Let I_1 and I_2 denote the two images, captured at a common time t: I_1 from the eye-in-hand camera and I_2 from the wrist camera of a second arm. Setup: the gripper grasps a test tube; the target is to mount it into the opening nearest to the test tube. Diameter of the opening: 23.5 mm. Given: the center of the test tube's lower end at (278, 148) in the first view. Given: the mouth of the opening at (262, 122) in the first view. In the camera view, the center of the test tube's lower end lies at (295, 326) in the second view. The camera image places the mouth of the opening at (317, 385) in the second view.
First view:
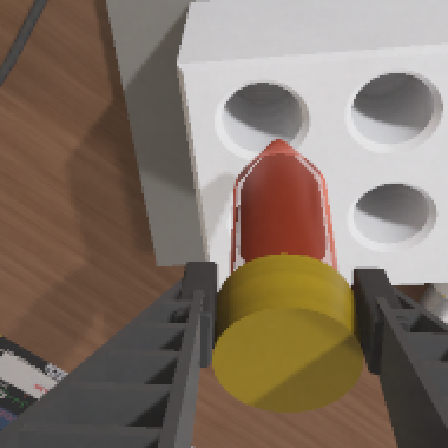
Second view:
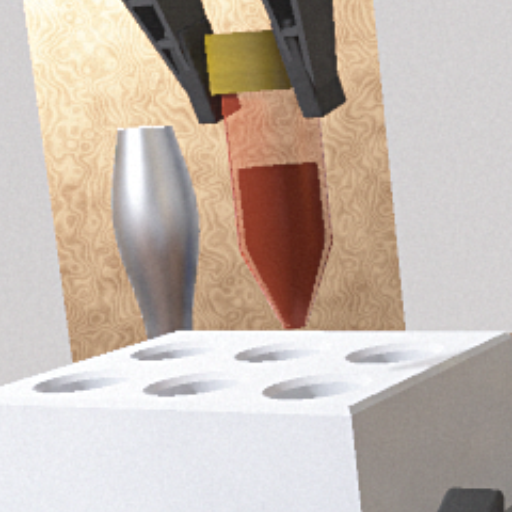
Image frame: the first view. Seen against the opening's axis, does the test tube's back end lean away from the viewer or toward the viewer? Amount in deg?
0°

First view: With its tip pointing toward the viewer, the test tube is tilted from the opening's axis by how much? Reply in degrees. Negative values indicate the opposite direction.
0
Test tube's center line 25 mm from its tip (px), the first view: (280, 203)
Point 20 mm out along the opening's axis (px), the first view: (262, 159)
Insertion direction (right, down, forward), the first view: [0.04, -0.51, 0.86]
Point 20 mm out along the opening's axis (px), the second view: (308, 308)
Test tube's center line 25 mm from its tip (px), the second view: (284, 229)
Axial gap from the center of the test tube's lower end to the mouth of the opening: 1.53 cm
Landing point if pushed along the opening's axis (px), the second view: (301, 385)
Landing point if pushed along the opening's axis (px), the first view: (277, 120)

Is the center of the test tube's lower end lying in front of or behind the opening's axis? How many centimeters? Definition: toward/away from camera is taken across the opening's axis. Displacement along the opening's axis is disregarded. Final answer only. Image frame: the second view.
0.23 cm behind

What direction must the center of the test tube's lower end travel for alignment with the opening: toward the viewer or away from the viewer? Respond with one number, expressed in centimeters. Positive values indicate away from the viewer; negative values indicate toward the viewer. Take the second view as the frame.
-0.23
